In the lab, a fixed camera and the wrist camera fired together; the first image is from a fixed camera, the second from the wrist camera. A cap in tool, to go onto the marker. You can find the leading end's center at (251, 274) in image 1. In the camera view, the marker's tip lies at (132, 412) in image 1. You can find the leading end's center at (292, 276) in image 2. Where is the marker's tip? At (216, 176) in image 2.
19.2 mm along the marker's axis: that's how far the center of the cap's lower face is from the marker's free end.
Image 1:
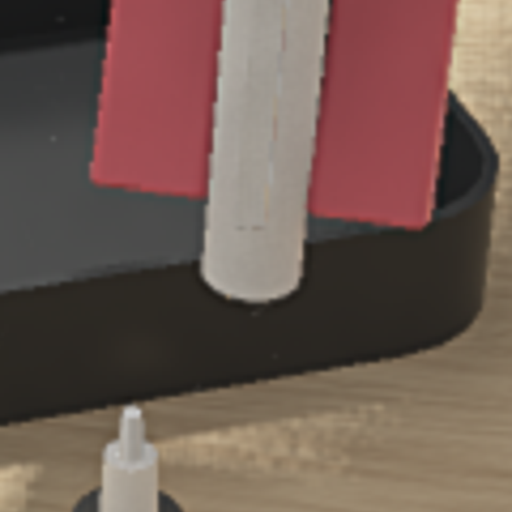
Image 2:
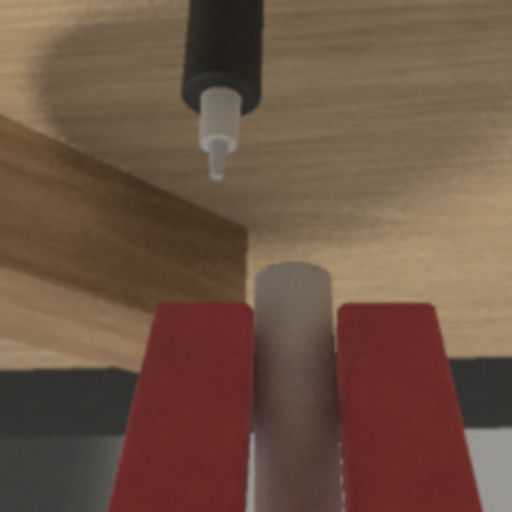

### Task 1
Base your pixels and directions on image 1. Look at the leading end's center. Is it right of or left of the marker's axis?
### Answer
right

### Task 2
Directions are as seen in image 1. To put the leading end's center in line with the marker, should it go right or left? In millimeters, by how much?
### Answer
13.1 mm left

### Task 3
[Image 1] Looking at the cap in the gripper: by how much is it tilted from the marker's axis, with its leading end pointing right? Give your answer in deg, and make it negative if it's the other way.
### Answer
-2

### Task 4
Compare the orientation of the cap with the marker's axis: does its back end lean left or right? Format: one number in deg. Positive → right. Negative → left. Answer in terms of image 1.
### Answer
2

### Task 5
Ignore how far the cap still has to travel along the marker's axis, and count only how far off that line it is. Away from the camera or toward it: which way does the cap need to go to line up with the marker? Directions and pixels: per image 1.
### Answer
toward

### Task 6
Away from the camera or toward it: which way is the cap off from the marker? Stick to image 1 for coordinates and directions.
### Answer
away

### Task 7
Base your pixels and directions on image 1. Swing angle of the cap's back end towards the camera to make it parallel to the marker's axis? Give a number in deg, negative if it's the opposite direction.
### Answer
1
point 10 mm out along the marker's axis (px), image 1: (134, 344)
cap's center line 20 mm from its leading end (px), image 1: (264, 126)
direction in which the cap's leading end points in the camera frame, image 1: [-0.04, 0.85, 0.53]
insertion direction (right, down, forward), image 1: [-0.01, 0.84, 0.54]
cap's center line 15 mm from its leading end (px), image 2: (295, 378)
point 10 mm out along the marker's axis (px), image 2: (213, 232)
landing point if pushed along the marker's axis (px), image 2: (293, 164)
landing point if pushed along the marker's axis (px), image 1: (242, 408)

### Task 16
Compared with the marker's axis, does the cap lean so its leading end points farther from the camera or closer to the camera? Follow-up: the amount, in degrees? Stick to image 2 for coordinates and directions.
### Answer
1° farther

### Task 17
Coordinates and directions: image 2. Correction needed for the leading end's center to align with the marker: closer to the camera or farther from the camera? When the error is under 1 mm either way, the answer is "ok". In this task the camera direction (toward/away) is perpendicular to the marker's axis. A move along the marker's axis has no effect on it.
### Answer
farther
